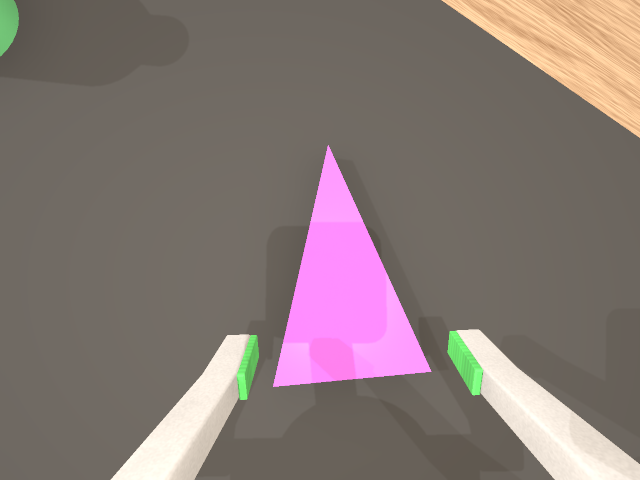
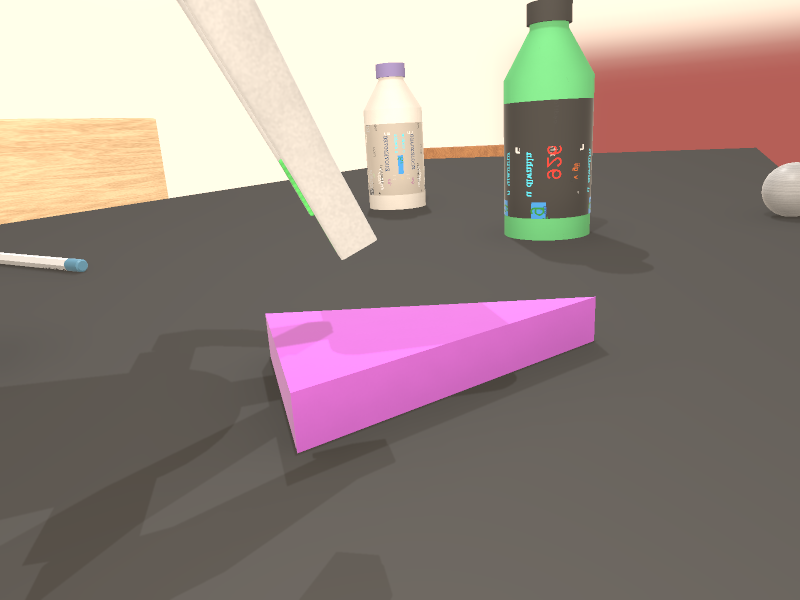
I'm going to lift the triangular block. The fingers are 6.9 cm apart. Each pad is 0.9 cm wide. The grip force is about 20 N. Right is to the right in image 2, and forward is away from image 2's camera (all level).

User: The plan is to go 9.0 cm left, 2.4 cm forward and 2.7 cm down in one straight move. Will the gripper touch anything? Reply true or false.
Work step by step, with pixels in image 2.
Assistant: Path of the gripper's tip: [334, 223] to [93, 304]
Height above the table: 5.2 cm to 2.5 cm
Nothing is in the way.
Answer: false
